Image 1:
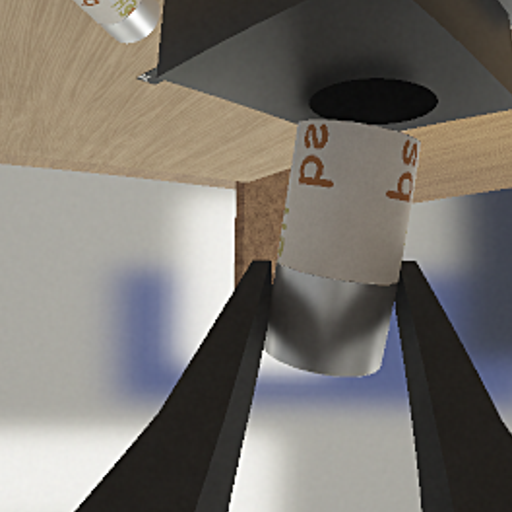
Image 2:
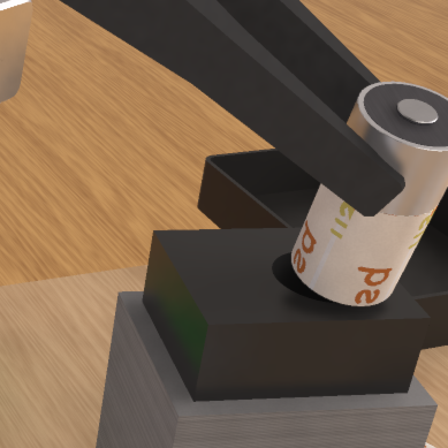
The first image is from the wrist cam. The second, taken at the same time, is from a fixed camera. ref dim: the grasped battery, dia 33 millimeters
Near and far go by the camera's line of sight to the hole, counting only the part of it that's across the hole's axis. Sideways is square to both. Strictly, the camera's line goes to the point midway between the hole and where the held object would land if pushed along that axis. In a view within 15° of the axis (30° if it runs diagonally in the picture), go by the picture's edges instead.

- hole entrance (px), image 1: (373, 104)
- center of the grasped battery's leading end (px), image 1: (359, 132)
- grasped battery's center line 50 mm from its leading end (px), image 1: (329, 317)
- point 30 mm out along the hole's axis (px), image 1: (376, 220)
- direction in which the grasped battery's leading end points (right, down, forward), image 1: [0.15, -0.98, -0.11]
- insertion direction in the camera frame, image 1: [0.02, -1.00, 0.08]
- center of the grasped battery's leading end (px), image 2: (342, 270)
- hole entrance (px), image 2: (324, 276)
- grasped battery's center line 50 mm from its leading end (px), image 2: (401, 145)
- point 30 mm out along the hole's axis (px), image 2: (344, 193)
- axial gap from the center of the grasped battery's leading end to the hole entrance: 6 mm
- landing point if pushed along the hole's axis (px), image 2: (338, 285)
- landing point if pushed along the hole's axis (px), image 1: (358, 111)
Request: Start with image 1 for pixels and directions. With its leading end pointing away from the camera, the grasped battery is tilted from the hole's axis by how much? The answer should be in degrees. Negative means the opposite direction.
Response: -9.1
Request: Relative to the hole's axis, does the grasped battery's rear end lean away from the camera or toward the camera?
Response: away
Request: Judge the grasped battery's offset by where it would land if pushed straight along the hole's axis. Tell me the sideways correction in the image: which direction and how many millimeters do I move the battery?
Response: Right, 4 mm
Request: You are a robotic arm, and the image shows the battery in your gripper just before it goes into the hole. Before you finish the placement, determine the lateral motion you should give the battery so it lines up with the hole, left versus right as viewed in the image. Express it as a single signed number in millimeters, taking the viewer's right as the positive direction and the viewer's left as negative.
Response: +4 mm
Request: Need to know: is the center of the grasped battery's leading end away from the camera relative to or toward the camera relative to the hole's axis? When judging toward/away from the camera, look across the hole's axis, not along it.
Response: away
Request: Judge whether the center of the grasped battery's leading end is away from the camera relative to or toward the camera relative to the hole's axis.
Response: away
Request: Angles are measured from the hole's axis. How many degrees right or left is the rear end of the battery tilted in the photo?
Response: 9.9° left.
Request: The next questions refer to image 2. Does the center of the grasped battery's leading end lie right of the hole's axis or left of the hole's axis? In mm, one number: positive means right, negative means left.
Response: 5
